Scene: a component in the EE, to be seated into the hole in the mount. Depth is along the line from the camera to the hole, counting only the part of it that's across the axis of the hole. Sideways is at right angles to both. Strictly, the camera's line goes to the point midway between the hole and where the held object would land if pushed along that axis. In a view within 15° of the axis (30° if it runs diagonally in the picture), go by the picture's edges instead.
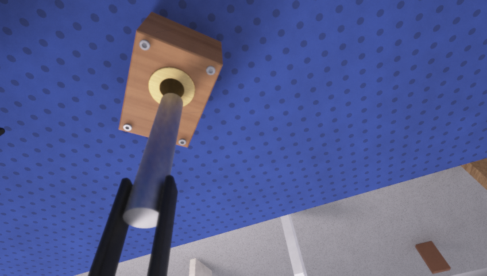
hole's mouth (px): [171, 89]
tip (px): [172, 102]
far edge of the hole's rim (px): [169, 99]
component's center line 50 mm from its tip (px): [157, 162]
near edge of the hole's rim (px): [174, 78]
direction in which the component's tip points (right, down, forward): [-0.09, -0.64, 0.76]
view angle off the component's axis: 33 degrees
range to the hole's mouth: 15.5 cm
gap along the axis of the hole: 5.5 mm
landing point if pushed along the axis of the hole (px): [173, 98]
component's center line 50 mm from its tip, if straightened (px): [157, 162]

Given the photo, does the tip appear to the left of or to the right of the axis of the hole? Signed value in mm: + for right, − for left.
2.0

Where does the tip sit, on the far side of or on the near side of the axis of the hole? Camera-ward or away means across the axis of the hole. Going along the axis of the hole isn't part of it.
far side

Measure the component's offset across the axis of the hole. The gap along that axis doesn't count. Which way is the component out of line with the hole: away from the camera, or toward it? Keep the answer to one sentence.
It is out of line away from the camera.
